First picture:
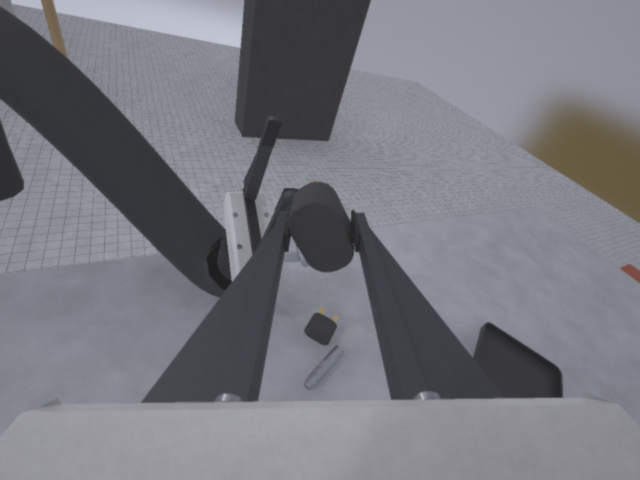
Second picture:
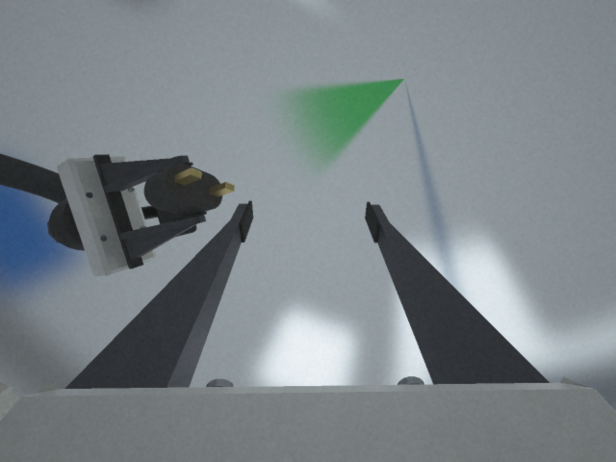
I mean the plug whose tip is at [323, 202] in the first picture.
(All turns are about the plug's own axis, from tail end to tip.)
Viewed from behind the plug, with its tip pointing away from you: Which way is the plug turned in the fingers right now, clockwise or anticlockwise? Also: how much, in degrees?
27° anticlockwise

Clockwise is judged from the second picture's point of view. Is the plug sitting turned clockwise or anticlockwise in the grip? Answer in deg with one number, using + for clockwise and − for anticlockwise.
27
